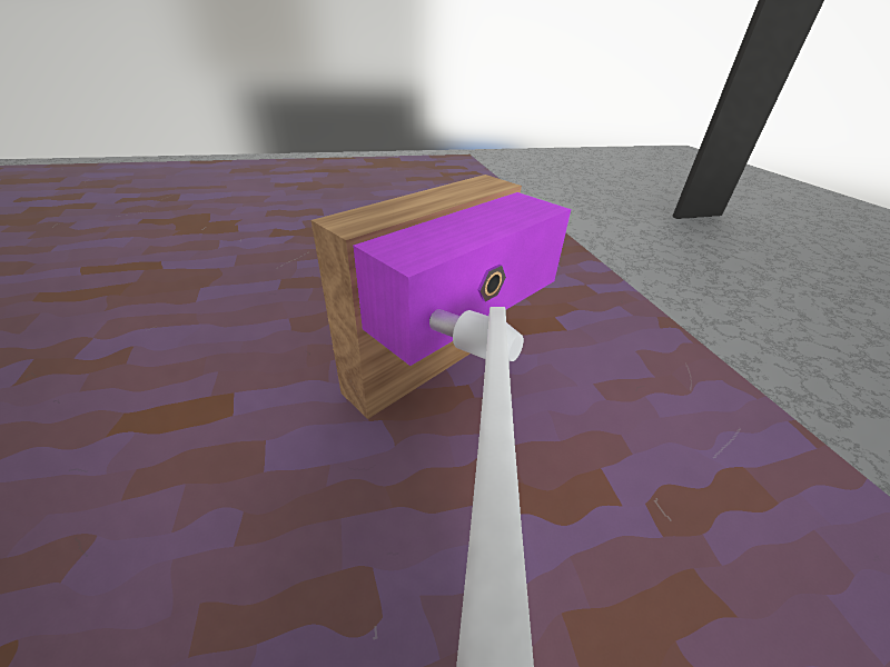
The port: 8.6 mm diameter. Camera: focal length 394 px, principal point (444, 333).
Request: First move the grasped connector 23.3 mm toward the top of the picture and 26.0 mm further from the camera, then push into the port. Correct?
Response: No. Tilt the grasped connector's rear end 10° toward the bottom of the picture, pivoting on its tip. Then make that move, and push it straight in.
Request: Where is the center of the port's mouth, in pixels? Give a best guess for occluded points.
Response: (493, 283)
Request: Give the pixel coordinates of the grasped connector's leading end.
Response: (434, 318)
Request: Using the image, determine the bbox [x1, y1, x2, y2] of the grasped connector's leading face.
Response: [429, 311, 438, 325]
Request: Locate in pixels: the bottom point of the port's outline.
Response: (488, 292)
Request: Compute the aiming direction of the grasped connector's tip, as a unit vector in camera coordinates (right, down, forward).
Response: [-0.79, -0.30, 0.54]
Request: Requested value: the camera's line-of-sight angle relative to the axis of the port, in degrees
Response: 59
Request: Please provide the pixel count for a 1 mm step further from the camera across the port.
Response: 1.2
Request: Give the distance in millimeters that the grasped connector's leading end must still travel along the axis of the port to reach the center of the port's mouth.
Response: 0.7 mm
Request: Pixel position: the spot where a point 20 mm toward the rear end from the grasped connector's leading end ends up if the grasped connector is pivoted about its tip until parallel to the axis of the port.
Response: (473, 343)
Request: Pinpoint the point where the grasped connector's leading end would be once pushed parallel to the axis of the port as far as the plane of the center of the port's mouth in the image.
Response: (432, 317)
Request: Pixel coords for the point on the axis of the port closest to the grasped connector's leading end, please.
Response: (494, 284)
